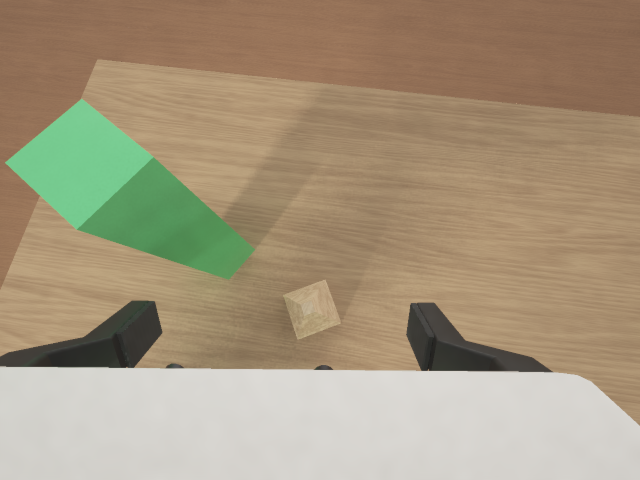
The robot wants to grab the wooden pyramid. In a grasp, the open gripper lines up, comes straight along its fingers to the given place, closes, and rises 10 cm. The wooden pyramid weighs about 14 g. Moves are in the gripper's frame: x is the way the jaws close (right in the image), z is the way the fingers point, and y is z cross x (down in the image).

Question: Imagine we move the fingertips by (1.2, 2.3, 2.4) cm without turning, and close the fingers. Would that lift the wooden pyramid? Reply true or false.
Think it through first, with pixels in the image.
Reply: Open fingertips: (214, 325) and (411, 327)
Their height above the table: 4.1 cm
Way in: clear.
The fingers overlap it by 0.4 cm from their tips.
They meet a corner or a slope.
That's too steep for friction to hold.
Answer: false
